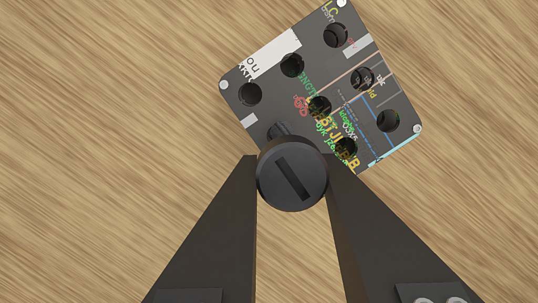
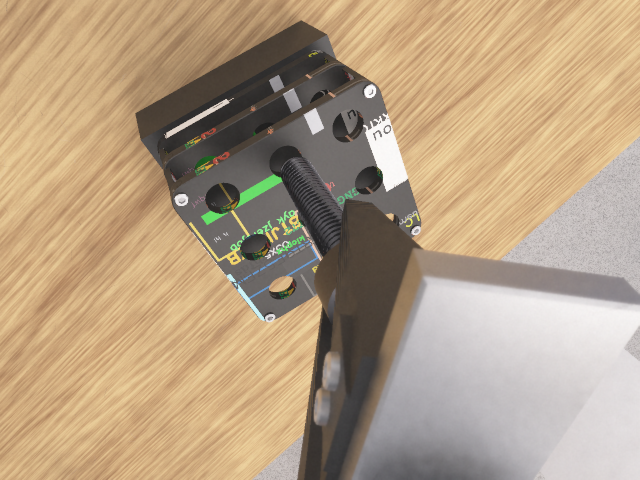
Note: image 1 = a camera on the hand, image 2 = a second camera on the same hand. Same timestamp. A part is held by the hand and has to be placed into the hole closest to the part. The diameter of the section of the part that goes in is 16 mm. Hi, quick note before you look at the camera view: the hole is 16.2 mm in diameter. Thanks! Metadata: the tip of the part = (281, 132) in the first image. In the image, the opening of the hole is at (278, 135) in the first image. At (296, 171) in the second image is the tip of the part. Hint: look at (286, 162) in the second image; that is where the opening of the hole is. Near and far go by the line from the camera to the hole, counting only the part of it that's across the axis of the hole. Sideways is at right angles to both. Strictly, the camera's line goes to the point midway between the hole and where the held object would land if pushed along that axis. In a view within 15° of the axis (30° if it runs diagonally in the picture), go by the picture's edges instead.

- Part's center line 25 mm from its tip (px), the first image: (283, 140)
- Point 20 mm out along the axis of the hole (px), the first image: (279, 140)
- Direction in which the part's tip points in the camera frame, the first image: [-0.02, -0.26, 0.97]
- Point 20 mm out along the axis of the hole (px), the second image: (300, 180)
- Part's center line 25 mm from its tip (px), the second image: (311, 196)
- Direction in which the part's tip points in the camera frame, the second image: [-0.30, -0.54, 0.79]
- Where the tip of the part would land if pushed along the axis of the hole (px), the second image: (292, 166)
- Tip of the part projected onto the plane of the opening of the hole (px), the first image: (281, 131)
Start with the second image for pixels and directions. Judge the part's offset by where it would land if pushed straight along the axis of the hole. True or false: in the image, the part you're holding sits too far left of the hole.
False
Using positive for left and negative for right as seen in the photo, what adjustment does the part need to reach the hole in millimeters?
+1 mm
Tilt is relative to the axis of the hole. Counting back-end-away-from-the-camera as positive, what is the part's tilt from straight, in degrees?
-3 degrees
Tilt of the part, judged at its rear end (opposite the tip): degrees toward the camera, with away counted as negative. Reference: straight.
3°
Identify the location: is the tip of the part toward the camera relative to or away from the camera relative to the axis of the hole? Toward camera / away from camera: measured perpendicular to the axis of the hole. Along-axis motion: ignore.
Away
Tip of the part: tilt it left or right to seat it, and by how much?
Left by 3°
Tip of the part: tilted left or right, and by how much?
Right by 3°
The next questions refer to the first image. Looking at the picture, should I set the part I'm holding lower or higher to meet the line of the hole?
lower
